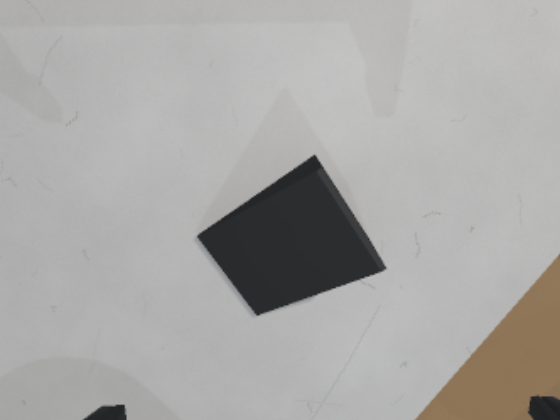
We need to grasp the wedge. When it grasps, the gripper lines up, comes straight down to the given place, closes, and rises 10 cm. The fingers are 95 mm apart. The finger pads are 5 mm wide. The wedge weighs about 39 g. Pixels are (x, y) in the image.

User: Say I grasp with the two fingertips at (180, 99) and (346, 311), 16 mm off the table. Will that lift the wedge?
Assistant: Yes
